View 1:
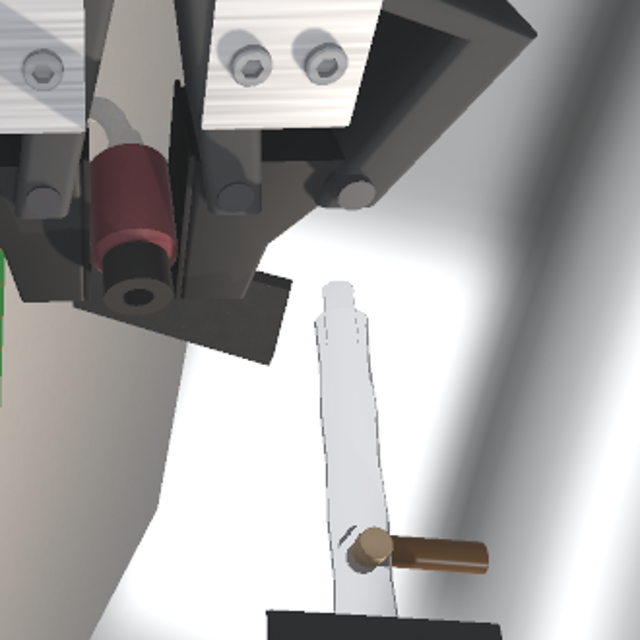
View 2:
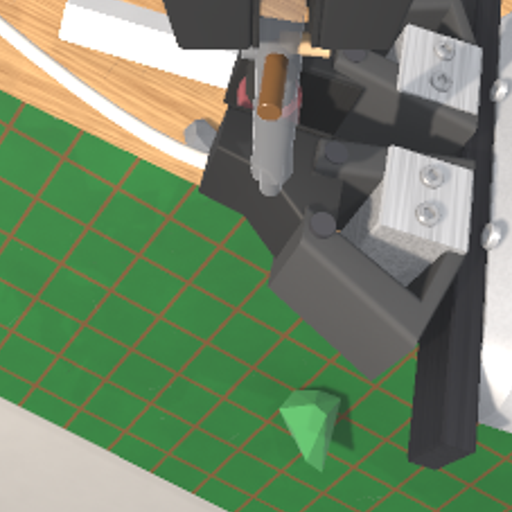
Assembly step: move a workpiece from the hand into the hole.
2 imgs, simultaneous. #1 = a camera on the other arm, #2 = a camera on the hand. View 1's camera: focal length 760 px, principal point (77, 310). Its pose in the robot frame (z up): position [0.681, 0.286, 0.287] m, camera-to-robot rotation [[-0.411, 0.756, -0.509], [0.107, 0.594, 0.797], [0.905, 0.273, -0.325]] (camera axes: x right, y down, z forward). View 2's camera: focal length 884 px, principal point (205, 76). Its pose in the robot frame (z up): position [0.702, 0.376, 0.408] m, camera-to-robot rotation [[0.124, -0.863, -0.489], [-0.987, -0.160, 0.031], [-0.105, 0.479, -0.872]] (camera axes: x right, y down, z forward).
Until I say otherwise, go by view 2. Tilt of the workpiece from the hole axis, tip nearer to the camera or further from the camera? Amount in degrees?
8° nearer
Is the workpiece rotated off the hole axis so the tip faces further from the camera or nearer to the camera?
nearer
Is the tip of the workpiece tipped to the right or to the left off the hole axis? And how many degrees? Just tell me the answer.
1° right
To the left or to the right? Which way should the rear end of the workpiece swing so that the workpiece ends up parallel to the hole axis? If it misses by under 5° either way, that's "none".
none
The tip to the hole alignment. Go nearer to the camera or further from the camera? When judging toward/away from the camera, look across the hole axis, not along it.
further
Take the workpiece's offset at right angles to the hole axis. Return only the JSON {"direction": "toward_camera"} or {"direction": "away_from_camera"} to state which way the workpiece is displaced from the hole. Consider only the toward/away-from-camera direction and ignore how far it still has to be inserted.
{"direction": "toward_camera"}
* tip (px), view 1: (337, 287)
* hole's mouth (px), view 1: (138, 297)
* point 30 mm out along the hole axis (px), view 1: (156, 511)
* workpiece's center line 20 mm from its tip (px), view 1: (349, 430)
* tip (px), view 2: (270, 187)
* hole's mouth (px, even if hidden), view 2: (271, 71)
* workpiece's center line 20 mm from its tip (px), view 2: (275, 110)
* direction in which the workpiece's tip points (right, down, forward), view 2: [0.02, 0.69, 0.73]
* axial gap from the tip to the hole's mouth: 2.5 mm
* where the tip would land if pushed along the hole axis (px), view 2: (269, 194)
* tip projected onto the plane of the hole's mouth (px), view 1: (333, 271)
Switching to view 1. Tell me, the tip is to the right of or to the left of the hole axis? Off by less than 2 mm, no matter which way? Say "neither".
right
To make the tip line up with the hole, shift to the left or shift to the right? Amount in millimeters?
26.2 mm left
